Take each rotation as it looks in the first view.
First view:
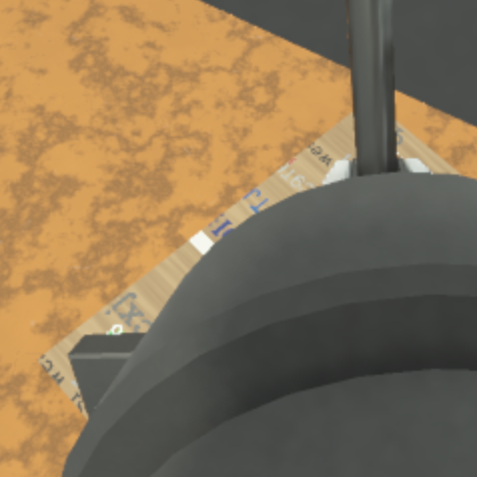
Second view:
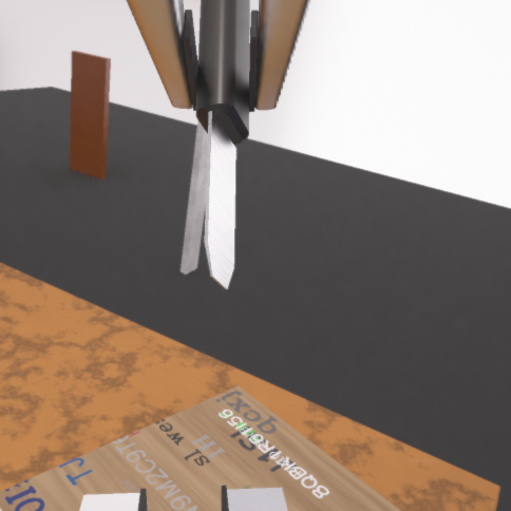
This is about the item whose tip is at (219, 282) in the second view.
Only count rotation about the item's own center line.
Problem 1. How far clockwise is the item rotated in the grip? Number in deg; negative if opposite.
19
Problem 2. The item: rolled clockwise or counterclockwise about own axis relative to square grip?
Clockwise
